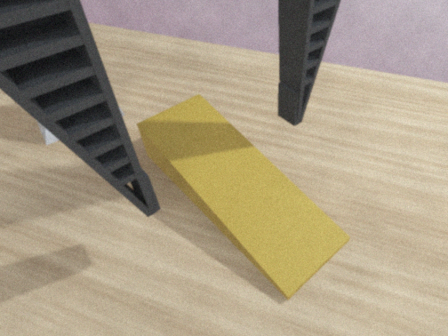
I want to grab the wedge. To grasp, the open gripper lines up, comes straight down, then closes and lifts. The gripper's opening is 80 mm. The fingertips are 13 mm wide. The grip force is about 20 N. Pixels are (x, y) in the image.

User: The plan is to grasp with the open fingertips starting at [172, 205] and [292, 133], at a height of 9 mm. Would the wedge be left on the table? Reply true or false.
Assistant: false
